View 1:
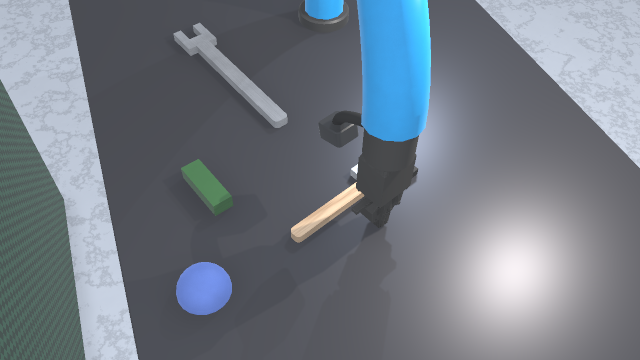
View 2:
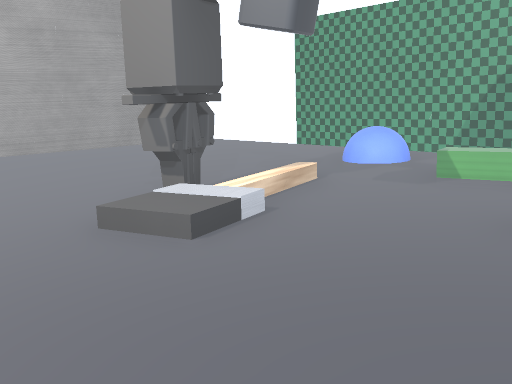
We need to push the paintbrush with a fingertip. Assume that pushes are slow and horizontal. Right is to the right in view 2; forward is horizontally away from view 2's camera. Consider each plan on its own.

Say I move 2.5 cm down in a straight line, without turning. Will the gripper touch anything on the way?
Yes.

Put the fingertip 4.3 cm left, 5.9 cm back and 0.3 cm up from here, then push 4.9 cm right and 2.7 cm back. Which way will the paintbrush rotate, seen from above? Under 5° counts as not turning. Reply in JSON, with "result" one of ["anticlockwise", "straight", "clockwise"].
{"result": "anticlockwise"}

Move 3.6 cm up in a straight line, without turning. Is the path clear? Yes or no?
Yes

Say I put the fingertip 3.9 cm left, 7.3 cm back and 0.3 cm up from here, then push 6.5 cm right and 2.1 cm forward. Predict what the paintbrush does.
It slides, and turns counterclockwise by about 10° (seen from above).

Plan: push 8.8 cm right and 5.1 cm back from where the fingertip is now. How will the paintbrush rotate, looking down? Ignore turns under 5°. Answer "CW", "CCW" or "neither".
CW

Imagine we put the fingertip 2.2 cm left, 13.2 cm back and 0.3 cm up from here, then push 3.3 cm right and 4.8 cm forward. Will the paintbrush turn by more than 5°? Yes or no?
No

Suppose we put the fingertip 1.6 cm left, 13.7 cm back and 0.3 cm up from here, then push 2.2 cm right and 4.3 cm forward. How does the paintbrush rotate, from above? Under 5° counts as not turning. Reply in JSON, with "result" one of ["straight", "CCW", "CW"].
{"result": "straight"}

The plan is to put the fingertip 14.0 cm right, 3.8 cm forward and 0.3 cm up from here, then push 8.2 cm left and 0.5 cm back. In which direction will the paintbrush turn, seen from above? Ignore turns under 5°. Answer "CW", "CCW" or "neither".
CCW

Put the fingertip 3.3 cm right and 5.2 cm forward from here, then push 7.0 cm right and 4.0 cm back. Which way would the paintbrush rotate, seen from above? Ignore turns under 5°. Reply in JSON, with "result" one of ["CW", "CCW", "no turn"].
{"result": "CW"}

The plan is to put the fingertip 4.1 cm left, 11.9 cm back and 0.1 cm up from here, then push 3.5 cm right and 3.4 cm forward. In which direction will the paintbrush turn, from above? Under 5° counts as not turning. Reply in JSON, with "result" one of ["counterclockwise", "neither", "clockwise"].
{"result": "neither"}
